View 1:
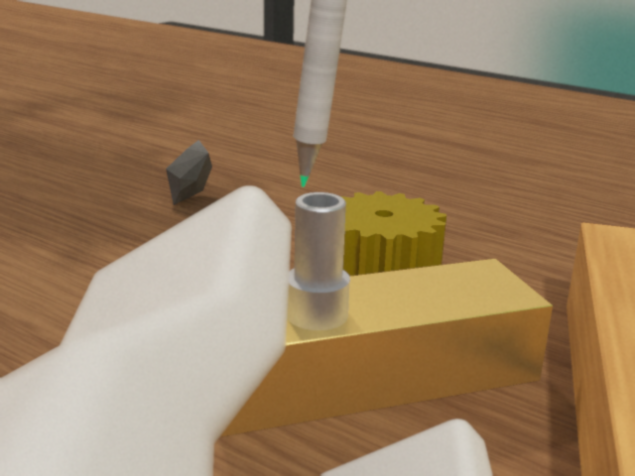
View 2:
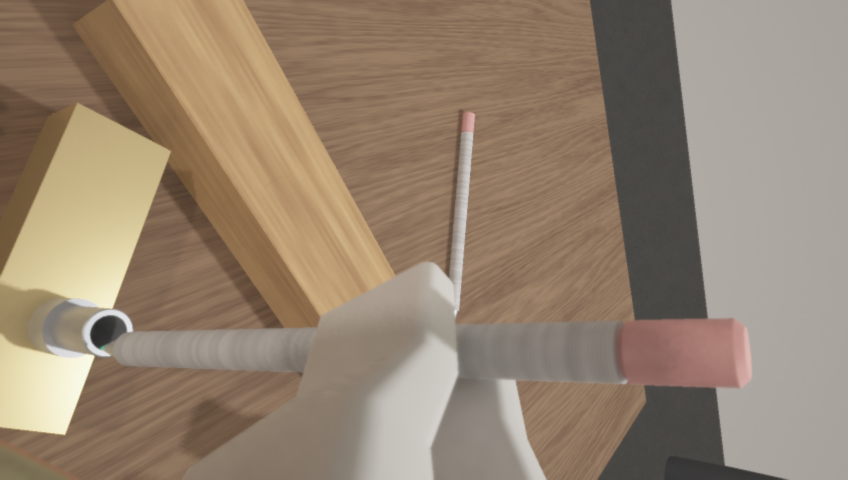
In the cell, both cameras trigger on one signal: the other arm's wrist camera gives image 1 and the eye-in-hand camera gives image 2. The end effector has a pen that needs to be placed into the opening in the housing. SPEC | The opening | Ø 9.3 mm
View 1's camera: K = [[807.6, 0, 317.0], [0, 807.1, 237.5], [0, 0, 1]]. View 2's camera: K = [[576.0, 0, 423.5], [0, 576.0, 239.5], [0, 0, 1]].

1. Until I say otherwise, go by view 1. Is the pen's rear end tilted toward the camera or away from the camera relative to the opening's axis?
toward

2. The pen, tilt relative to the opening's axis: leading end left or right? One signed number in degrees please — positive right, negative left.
-6

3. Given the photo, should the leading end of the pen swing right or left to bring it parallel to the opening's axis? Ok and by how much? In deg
right, 6 deg
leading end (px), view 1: [303, 186]
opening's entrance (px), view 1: [320, 200]
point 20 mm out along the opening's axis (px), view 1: [323, 122]
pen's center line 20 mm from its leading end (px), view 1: [313, 109]
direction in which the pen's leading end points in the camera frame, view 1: [-0.14, 0.89, 0.43]
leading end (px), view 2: [102, 348]
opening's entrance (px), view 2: [109, 332]
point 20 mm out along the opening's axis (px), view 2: [145, 338]
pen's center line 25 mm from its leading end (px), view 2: [160, 348]
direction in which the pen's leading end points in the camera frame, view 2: [-0.83, 0.10, 0.55]
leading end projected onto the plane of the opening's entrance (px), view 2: [96, 347]
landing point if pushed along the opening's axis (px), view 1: [302, 199]

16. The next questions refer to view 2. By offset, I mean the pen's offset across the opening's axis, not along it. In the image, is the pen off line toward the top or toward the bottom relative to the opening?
Toward the bottom

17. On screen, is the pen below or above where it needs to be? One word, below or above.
below
